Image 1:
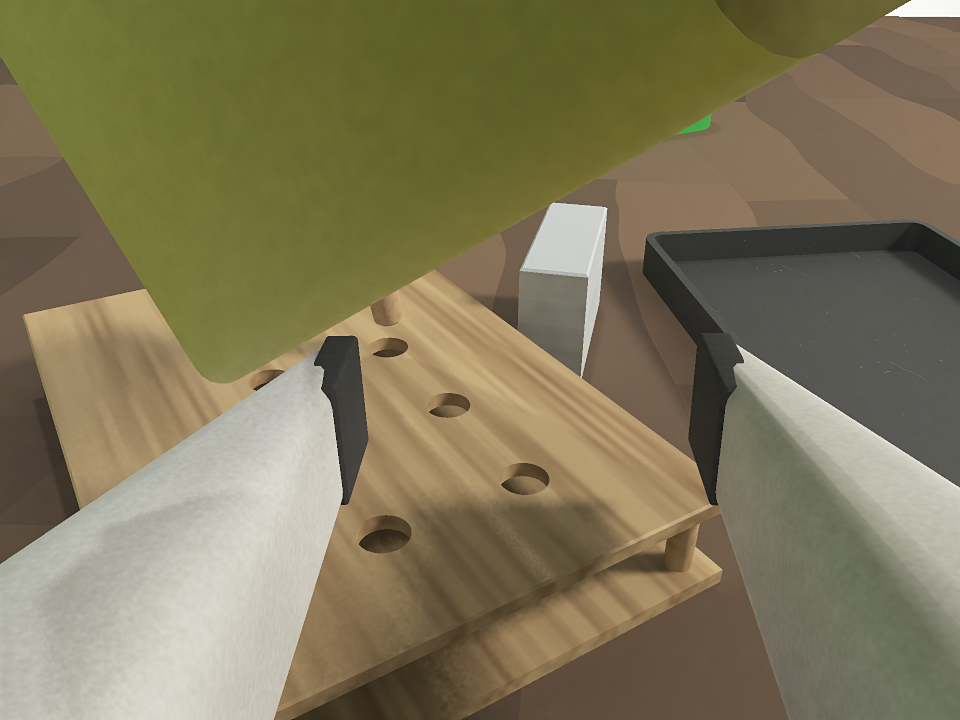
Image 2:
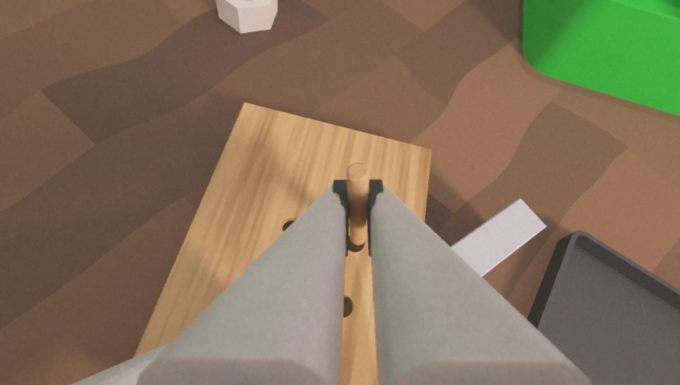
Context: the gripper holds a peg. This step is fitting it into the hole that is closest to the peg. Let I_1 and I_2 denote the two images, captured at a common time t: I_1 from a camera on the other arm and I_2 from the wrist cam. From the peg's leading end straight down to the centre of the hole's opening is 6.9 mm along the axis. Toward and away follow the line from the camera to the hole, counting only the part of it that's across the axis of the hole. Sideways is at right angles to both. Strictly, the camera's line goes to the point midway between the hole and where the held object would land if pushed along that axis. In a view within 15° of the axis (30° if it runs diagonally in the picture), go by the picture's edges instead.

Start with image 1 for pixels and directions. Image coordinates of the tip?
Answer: [389, 319]
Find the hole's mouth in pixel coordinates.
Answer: [388, 347]
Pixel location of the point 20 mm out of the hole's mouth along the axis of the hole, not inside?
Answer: [383, 261]
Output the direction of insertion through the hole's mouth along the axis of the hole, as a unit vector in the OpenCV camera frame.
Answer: [-0.01, 0.86, 0.51]
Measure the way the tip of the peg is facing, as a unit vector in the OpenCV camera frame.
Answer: [0.13, 0.79, 0.60]
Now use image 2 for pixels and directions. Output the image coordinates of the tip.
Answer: [358, 237]
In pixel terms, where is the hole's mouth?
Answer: [354, 242]
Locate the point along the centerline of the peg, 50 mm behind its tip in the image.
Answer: [357, 171]
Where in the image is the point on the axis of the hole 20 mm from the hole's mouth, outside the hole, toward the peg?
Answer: [364, 223]
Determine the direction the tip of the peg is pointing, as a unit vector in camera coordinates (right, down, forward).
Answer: [0.04, 0.48, 0.88]
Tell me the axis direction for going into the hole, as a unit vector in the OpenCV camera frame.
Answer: [-0.14, 0.46, 0.87]
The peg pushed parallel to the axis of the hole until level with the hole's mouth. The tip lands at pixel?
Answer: [355, 243]
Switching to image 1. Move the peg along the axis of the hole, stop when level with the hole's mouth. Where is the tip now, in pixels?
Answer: [391, 348]
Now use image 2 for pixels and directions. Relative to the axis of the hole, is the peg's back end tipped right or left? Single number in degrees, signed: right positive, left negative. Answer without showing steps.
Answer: -10
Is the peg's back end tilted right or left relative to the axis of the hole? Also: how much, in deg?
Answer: Left, 10 deg
